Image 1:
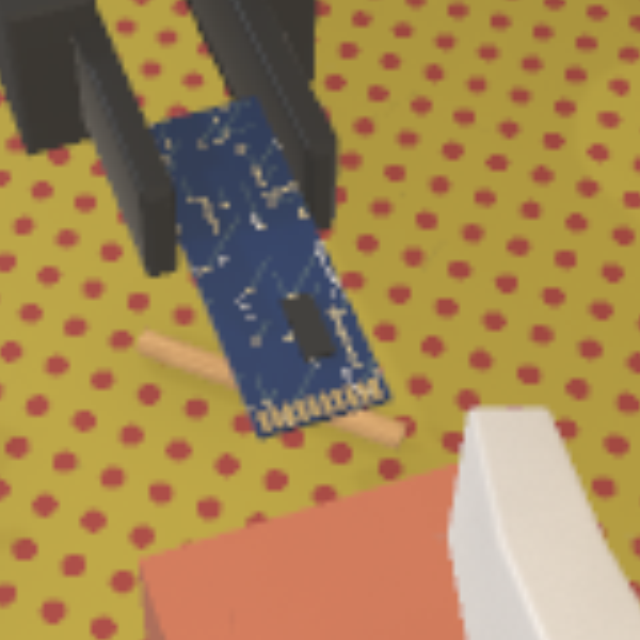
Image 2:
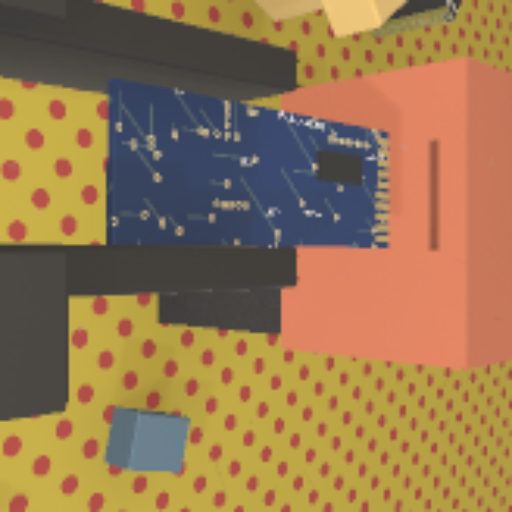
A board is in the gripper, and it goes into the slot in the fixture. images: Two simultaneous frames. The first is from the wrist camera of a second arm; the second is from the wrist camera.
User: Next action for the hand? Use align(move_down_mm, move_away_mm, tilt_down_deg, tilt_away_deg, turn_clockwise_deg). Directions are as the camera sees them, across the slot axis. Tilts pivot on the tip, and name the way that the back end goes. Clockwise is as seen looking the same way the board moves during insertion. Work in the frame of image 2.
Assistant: align(0.0, -0.1, 0, 0, 0)
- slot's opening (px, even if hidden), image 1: (366, 513)
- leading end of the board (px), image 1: (326, 419)
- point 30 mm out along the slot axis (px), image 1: (296, 350)
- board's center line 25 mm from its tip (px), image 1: (271, 290)
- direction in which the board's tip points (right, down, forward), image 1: [0.31, 0.84, -0.44]
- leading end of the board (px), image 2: (385, 190)
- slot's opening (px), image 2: (432, 195)
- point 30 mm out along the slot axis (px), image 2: (344, 185)
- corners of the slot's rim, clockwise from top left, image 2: (427, 140), (437, 139), (437, 249), (427, 249)
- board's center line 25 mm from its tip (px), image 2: (300, 181)
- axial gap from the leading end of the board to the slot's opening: 16.9 mm
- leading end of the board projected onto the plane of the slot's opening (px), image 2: (432, 194)
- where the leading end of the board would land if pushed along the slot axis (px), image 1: (366, 513)
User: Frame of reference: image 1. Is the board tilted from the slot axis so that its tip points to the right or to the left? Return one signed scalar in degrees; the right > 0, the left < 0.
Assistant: 0
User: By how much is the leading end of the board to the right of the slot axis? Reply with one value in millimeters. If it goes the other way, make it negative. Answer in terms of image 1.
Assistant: 0.0
